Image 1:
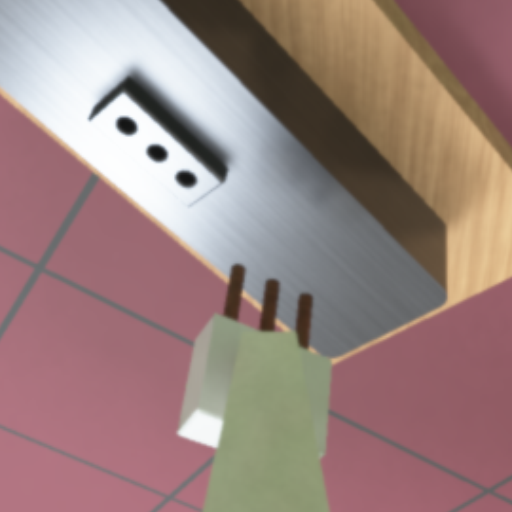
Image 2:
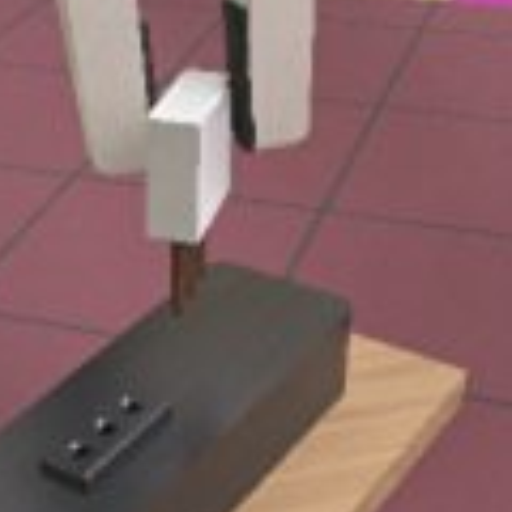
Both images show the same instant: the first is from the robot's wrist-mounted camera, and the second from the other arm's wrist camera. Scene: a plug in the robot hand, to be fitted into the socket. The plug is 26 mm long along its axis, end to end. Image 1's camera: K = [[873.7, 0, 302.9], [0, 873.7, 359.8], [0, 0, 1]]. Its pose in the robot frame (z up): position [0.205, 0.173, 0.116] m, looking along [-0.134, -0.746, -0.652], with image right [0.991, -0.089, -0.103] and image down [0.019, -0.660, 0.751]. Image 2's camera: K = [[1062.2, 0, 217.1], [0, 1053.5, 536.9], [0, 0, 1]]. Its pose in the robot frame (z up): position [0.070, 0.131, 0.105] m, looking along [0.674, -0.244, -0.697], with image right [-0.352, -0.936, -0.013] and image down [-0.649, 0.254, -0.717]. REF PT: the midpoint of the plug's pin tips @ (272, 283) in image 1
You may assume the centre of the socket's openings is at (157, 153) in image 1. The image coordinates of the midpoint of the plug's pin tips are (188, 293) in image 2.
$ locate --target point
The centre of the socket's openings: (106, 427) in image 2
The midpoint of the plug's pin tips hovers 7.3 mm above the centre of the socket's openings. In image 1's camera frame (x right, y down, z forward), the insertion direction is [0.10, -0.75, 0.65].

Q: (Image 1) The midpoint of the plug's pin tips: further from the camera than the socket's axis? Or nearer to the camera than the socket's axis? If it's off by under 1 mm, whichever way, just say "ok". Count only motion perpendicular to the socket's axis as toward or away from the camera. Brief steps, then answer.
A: Image 1: tip at (272, 283), socket at (157, 153)
Image 2: tip at (188, 293), socket at (106, 427)
Let g be the gap along the axis, d the offset away from image 1's camera, and s the offset to the right in image 1
s ≈ 18.7 mm
In image 1 it looks 10.3 mm out along the axis: 0.62 g + 0.77 d - 0.1 s = 10.3
In image 2 it looks 16.3 mm out along the axis: 0.79 g - 0.09 d + 0.61 s = 16.3
Solving: g = 7.3 mm, d = 9.9 mm
=> Further
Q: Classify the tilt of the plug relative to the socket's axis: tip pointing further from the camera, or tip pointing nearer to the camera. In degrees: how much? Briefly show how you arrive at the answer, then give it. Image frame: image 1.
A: Tip at (272, 283)
10 mm back along its center line: (265, 341)
If it were straight, that would be at (262, 338)
The difference has a component of 2.6 px further from the camera
At about 5.3 px/mm, that's 2.6 / 5.3 = 0.5 mm
Its rear end leans asin(0.5 / 10) = 3° that way, so its tip points nearer to the camera
=> 3 degrees nearer
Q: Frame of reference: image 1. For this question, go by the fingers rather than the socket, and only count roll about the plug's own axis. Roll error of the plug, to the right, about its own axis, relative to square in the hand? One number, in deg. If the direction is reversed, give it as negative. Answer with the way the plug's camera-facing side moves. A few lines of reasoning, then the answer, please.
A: Across its tip, its midline runs from (232, 266) to (311, 300)
Square in the fingers, that would run from (228, 281) to (317, 285)
So it's rolled about 29° to the right
=> +29
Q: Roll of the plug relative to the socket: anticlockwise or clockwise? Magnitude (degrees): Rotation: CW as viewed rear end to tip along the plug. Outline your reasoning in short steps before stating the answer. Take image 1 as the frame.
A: Across its tip, its midline runs from (232, 266) to (311, 300)
Matched to the socket, that would run from (241, 258) to (302, 307)
So it's rolled about 19° anticlockwise
=> 19 degrees anticlockwise
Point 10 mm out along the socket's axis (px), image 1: (139, 202)
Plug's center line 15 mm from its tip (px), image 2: (190, 182)
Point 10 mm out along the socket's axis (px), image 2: (99, 359)
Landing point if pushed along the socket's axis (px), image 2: (190, 340)
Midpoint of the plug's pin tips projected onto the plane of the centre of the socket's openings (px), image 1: (279, 247)
